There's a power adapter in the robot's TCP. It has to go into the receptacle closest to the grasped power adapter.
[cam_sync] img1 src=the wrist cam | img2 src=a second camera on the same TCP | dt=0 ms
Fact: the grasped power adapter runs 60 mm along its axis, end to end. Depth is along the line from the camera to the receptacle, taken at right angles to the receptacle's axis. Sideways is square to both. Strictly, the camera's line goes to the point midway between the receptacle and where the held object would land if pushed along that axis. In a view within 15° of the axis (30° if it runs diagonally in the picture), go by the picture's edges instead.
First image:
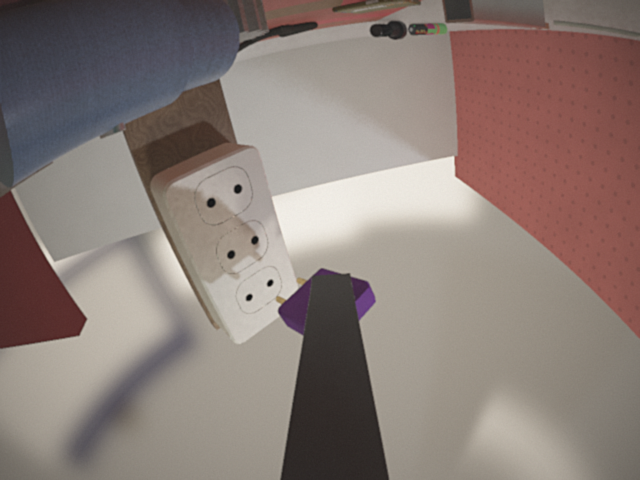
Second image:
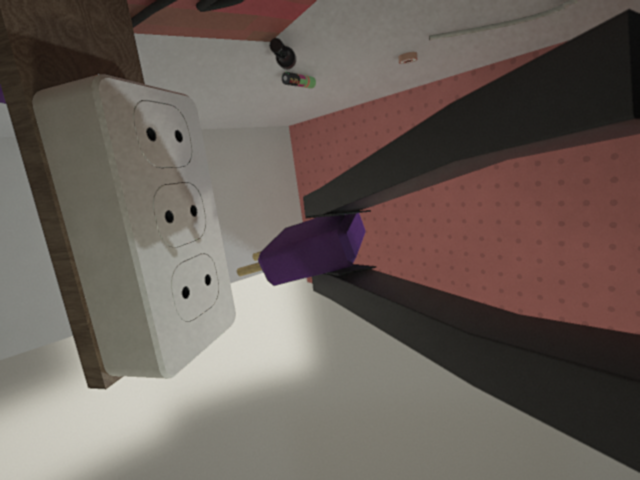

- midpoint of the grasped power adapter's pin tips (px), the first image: (288, 289)
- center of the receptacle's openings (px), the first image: (259, 290)
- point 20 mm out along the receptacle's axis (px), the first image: (275, 302)
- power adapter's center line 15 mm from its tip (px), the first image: (301, 295)
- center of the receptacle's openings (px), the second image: (197, 285)
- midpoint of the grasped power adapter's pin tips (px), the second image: (246, 264)
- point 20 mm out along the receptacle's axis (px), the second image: (231, 284)
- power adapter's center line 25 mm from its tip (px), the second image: (289, 252)
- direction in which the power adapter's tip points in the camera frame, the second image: [-0.90, 0.27, 0.33]
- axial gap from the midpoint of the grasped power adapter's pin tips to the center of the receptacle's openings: 24.8 mm
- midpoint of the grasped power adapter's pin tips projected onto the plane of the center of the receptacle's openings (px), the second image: (205, 266)
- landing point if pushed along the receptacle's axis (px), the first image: (267, 275)
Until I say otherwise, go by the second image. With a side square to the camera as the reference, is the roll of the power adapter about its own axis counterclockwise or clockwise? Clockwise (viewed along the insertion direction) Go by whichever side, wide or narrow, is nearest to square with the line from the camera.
counterclockwise
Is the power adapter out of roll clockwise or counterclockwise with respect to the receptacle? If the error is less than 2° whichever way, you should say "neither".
counterclockwise
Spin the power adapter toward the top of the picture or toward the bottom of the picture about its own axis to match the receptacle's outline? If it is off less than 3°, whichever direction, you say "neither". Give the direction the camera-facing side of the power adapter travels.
up
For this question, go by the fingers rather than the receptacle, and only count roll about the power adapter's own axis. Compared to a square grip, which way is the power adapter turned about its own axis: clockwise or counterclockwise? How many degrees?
16° counterclockwise
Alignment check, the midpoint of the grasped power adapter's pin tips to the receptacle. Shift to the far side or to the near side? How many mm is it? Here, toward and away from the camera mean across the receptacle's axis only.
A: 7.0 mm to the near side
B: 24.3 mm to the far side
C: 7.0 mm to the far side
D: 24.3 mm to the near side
A
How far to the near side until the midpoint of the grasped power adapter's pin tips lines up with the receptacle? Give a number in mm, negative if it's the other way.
7.0
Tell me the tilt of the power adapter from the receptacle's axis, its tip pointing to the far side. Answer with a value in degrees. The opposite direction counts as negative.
3
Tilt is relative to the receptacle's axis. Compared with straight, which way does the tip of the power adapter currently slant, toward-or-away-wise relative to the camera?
Away from the camera
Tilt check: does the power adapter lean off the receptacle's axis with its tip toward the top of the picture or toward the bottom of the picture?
down
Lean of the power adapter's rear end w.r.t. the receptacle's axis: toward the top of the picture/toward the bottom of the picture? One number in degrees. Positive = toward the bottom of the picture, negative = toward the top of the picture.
-11
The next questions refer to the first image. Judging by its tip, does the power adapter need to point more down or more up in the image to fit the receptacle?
up
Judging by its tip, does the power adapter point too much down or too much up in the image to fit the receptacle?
down
